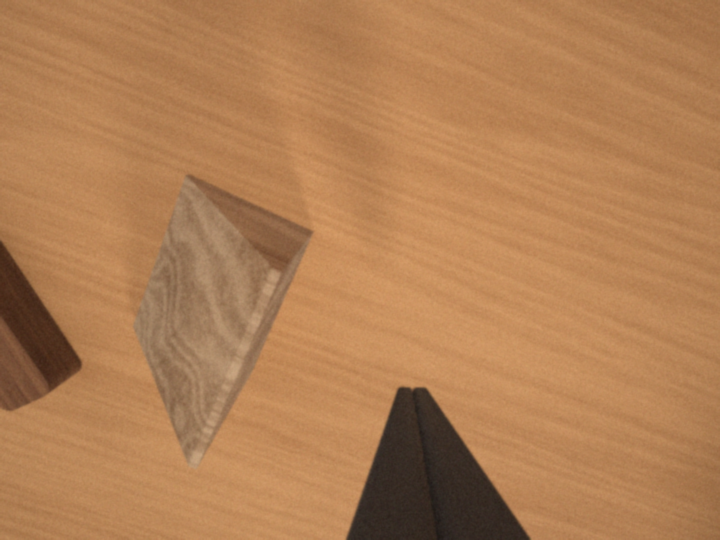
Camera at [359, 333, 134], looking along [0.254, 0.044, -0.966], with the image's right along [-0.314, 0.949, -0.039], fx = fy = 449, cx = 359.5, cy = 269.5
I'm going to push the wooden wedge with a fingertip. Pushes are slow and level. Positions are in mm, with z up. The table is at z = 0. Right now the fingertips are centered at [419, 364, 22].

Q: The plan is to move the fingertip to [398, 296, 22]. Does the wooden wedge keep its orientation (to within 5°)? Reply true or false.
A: false

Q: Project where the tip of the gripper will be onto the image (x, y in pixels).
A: [191, 254]

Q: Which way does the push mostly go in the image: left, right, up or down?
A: left
